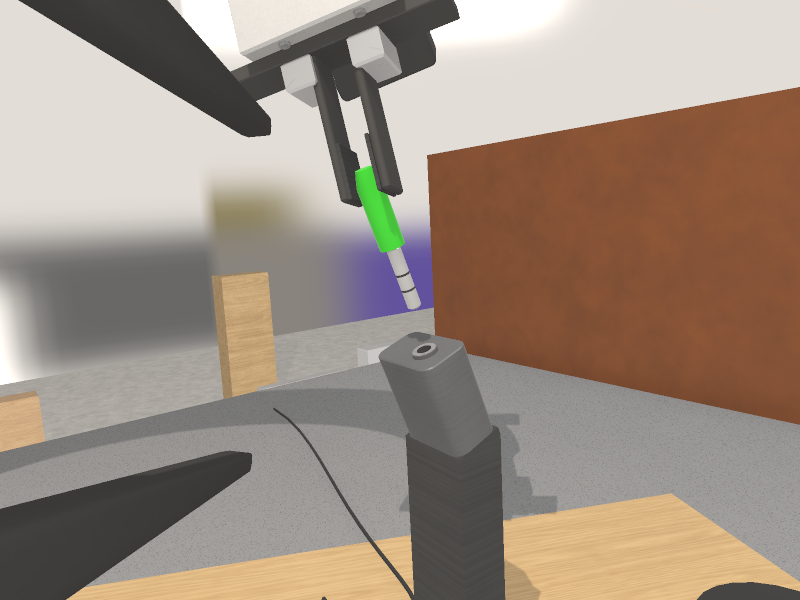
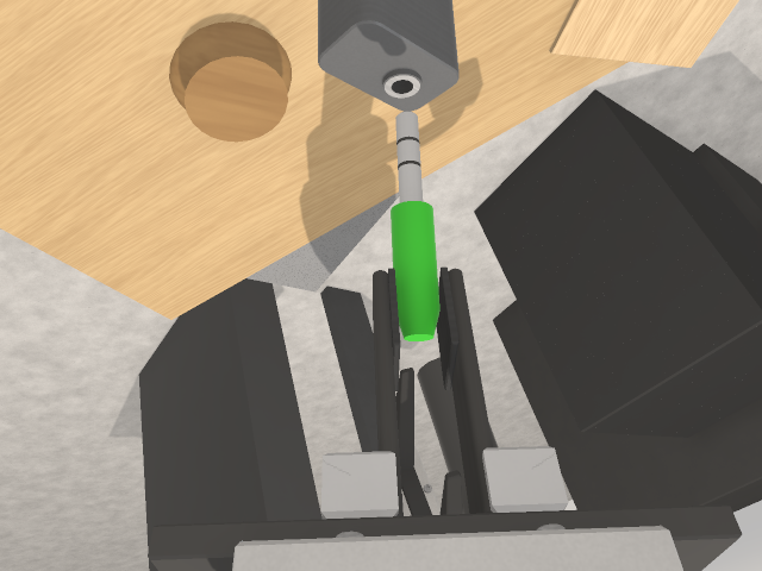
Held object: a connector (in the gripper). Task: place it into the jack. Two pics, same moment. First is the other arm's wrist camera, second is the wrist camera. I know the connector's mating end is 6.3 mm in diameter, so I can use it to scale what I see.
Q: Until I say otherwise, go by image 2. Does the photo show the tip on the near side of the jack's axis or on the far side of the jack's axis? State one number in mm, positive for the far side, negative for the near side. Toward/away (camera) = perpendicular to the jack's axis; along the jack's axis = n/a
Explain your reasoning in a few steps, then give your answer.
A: Image 2: tip at (406, 115), jack at (402, 86)
Image 1: tip at (415, 307), jack at (424, 349)
Let g be the gap along the axis, d the offset away from image 2's camera, and s the offset to the right in image 2
s ≈ 0.8 mm
In image 2 it looks 7.8 mm out along the axis: 0.8 g + 0.61 d = 7.8
In image 1 it looks 19.0 mm out along the axis: 0.91 g - 0.41 d - 0.1 s = 19.0
Solving: g = 16.8 mm, d = -9.2 mm
Final answer: -9.2
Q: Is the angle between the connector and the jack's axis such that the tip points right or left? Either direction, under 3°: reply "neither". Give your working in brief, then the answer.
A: Tip at (406, 115)
50 mm back along its center line: (415, 280)
If it were straight, that would be at (415, 280)
The difference has a component of 0.1 px left
At about 3.89 px/mm, that's 0.1 / 3.89 = 0.0 mm
Its tail end leans asin(0.0 / 50) = 0° that way
Final answer: neither
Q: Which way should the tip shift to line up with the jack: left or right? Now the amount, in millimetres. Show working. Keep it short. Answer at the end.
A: Tip at (406, 115), jack at (402, 86)
Gap along the axis ≈ 16.8 mm
Pushed straight in, it lands at (403, 66)
Its miss has a component of 2.6 px right
Scale that way ≈ 3.33 px/mm
Offset = 2.6 / 3.33 = 0.8 mm
Final answer: left, 0.8 mm
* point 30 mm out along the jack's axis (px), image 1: (401, 289)
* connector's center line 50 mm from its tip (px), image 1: (376, 203)
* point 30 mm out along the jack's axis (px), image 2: (406, 172)
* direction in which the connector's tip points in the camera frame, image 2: [-0.03, -0.94, 0.33]
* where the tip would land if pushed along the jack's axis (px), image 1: (427, 339)
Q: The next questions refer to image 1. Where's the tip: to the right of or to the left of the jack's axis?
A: right
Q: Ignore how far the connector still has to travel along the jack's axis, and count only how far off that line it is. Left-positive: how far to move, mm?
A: 2.8 mm
